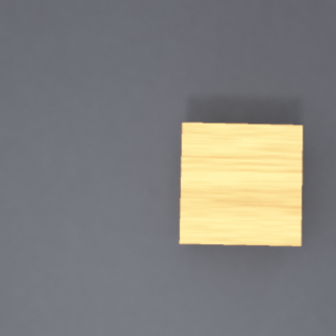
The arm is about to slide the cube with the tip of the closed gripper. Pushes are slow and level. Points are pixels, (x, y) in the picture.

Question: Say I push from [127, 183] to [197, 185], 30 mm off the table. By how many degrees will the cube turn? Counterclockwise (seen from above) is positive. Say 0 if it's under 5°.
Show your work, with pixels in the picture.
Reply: In the picture, it goes mostly right.
The center of mass is at [238, 187].
The push's line passes through the center of mass.
Pushing right, through the center of mass, slides it with almost no turn.
Answer: 0
